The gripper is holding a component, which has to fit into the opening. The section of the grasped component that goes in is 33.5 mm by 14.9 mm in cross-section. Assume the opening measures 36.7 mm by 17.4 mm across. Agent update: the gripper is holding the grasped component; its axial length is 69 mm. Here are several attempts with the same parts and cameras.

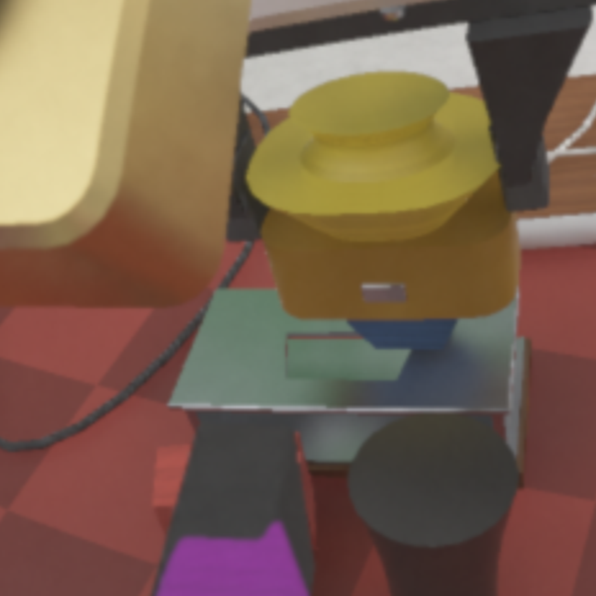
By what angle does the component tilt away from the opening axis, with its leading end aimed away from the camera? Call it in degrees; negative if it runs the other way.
-1.4
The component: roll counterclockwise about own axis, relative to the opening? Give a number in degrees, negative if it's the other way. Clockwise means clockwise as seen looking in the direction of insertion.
0.0
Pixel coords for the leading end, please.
(412, 337)
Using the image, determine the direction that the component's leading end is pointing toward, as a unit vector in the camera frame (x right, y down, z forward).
[0.12, 0.81, 0.58]

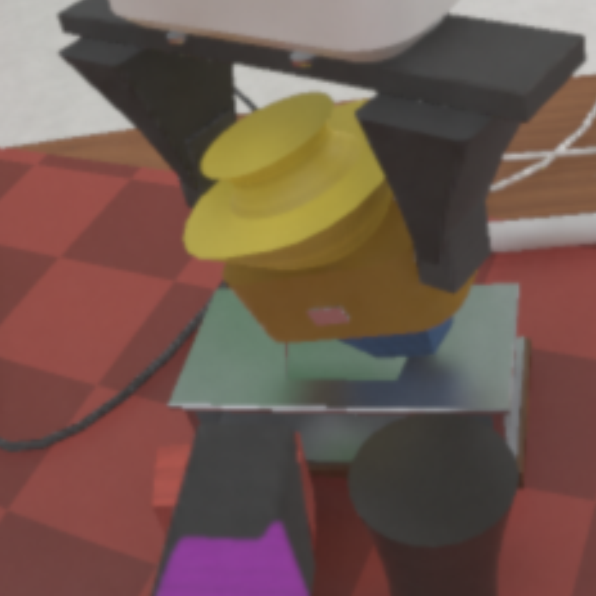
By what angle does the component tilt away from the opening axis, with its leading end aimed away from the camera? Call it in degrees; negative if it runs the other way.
-4.4
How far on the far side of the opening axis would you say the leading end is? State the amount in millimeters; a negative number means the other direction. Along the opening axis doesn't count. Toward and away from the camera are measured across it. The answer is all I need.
-4.6
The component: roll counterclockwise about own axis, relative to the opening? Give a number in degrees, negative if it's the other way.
-13.0
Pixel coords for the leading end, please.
(411, 342)
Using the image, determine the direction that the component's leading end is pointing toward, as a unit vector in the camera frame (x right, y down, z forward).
[0.44, 0.72, 0.54]

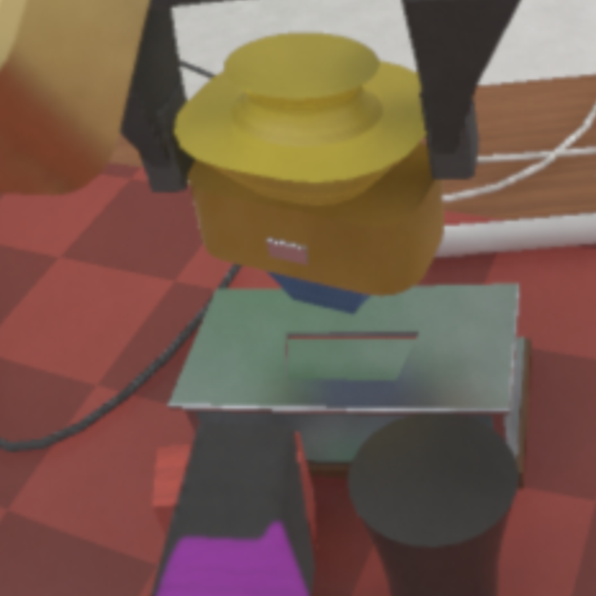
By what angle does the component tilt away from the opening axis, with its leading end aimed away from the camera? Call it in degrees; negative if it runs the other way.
3.8
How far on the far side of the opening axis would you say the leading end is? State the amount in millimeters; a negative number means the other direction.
11.1
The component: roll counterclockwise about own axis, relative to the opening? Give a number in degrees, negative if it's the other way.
-12.9
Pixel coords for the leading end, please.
(330, 295)
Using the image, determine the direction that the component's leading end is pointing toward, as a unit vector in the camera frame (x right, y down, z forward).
[0.02, 0.77, 0.64]
